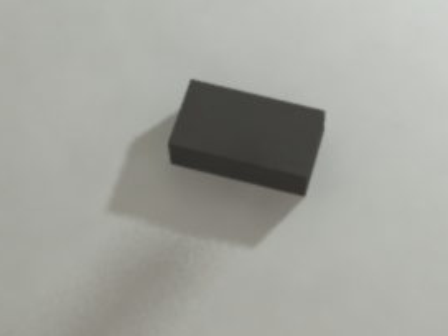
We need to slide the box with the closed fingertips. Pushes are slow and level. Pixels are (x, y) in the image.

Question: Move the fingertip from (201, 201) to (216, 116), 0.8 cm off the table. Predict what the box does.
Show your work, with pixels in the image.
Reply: In the image, it goes mostly up.
The center of mass is at (247, 137).
The push's line passes left of the center of mass.
Pushing up, left of the center of mass, turns it clockwise.
Answer: It slides, and turns clockwise by about 40° (seen from above).
